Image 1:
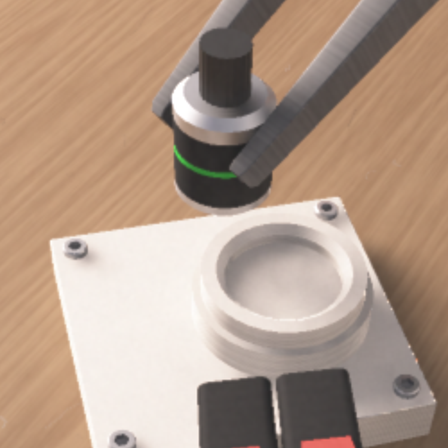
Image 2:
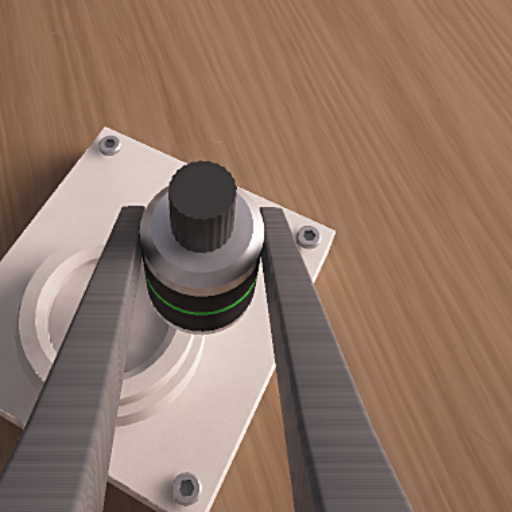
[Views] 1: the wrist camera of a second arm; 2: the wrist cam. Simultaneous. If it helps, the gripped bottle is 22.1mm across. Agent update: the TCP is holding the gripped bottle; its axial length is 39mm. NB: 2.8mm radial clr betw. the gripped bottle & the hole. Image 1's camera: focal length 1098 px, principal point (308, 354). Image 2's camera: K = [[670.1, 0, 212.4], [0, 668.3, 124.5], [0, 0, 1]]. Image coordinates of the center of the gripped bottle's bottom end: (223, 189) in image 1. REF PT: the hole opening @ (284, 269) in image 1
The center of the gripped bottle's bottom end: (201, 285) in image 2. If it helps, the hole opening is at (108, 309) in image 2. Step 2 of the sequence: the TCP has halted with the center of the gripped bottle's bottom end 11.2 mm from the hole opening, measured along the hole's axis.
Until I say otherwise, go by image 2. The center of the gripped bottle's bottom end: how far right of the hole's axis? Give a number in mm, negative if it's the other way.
+20
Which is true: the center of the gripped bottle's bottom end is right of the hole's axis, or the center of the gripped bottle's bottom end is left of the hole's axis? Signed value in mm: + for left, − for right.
-20
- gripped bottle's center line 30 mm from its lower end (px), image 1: (225, 80)
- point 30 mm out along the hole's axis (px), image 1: (292, 168)
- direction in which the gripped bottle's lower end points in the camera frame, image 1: [-0.07, 0.65, 0.76]
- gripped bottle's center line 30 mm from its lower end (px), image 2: (202, 216)
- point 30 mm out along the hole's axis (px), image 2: (90, 249)
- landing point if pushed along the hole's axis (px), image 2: (201, 305)
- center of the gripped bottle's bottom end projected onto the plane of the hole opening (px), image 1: (222, 225)
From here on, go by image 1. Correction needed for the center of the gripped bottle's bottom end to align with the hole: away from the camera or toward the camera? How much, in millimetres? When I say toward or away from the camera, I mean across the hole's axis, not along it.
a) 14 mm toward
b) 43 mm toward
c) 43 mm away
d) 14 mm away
a
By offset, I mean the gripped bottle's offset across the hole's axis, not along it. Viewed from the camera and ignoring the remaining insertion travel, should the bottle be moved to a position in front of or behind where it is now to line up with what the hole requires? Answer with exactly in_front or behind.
in_front
